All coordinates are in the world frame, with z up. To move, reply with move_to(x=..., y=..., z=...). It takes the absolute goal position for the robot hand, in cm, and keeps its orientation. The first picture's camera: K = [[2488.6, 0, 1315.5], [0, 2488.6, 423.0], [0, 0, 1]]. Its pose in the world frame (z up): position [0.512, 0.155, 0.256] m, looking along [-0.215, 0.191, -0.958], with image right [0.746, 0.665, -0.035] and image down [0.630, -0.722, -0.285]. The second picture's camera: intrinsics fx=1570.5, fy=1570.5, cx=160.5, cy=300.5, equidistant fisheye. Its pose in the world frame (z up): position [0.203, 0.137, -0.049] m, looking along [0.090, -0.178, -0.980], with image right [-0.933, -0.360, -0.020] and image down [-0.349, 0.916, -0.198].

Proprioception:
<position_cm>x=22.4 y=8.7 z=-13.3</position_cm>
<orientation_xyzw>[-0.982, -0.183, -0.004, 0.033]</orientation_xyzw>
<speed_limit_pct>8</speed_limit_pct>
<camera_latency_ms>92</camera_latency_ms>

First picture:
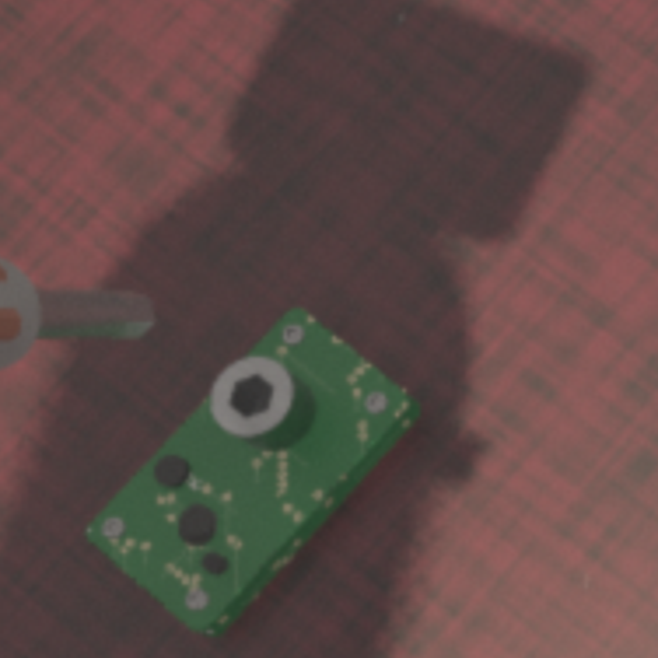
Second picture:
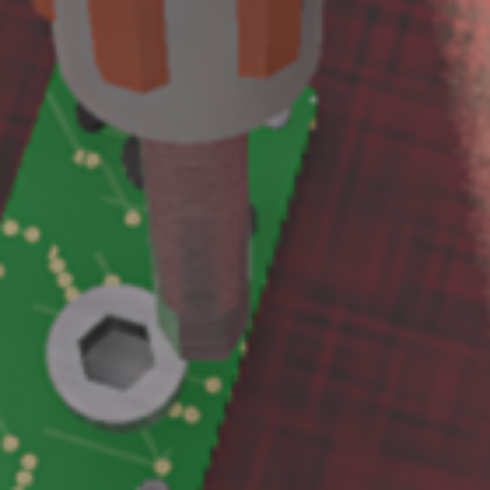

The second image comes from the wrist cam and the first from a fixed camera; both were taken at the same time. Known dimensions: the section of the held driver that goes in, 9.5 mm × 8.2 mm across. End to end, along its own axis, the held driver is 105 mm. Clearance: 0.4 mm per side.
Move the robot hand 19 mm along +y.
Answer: move_to(x=22.4, y=10.6, z=-13.3)
